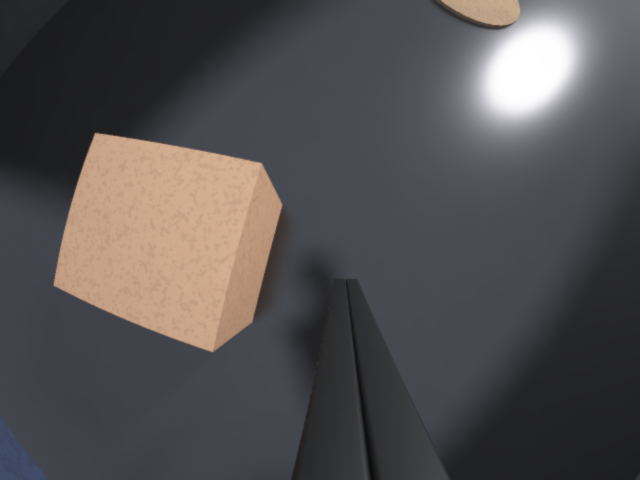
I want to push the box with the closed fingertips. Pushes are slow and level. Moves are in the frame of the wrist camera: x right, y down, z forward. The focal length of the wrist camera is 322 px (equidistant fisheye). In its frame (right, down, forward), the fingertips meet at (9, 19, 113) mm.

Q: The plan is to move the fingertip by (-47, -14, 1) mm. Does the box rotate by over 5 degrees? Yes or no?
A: No

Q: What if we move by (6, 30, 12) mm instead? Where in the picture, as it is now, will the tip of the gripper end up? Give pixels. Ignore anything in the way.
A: (355, 360)
